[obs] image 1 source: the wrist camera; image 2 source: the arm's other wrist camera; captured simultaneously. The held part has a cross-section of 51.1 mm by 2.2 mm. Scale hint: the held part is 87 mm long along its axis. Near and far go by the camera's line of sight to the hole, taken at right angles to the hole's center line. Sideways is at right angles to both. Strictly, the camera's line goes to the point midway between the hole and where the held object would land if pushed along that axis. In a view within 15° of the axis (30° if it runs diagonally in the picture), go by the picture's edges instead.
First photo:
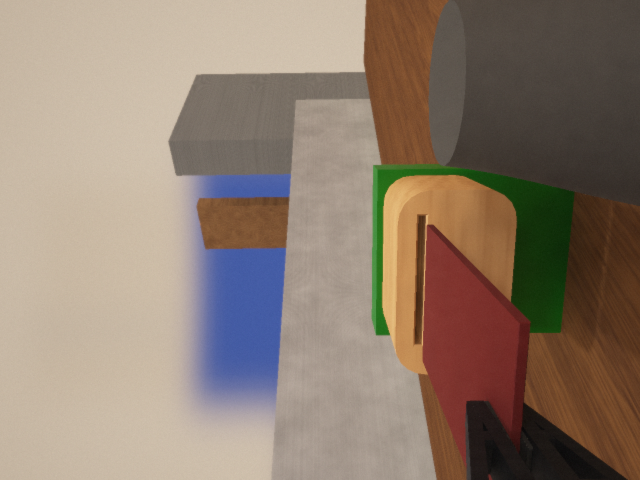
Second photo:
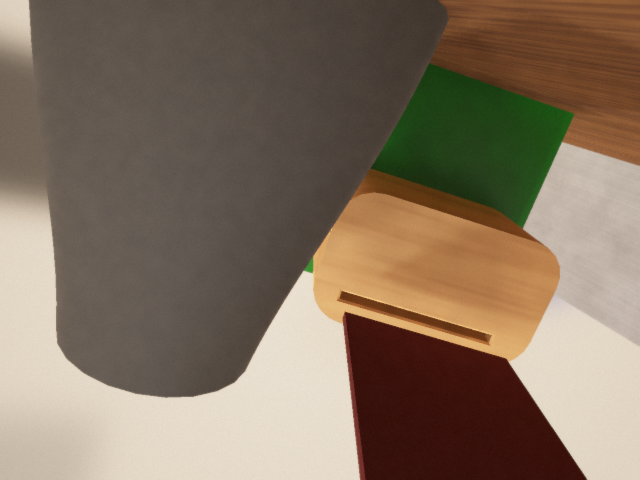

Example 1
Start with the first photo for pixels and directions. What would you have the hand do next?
It's lined up and straight, so push it straight in.
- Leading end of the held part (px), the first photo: (427, 294)
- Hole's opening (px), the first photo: (420, 282)
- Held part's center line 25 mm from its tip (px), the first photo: (443, 321)
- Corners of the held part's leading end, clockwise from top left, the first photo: (426, 224), (433, 224), (428, 360), (422, 360)
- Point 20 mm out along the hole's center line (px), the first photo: (431, 300)
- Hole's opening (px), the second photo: (417, 318)
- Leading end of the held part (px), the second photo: (425, 338)
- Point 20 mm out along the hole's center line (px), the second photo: (429, 349)
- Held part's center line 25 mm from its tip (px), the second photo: (445, 385)
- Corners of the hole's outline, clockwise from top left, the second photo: (342, 291), (492, 336), (489, 343), (339, 299)
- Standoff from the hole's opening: 13.5 mm
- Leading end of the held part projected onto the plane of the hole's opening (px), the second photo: (417, 318)
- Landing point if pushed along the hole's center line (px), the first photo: (420, 282)
